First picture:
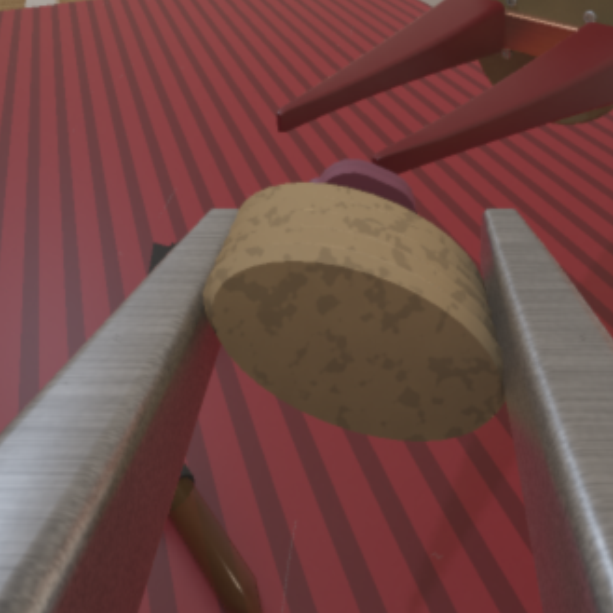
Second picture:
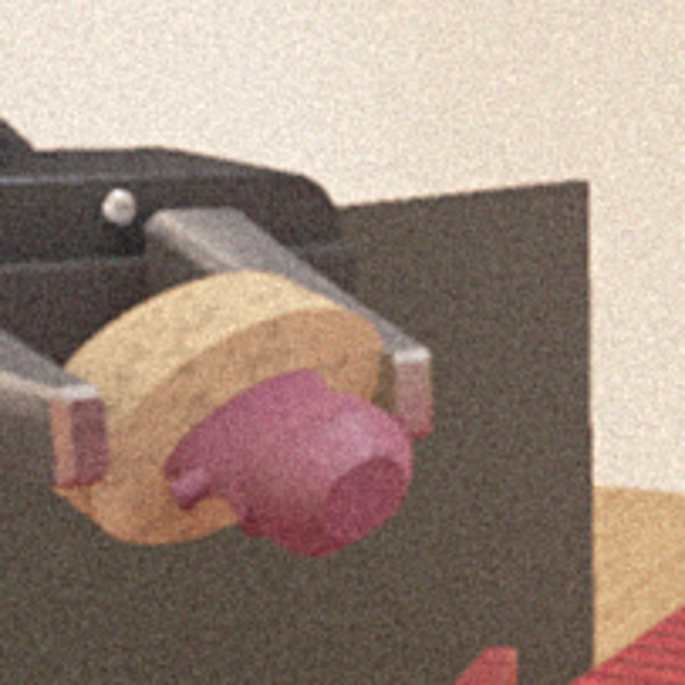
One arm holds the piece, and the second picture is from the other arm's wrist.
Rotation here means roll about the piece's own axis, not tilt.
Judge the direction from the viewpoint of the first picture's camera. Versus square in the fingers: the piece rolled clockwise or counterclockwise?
clockwise
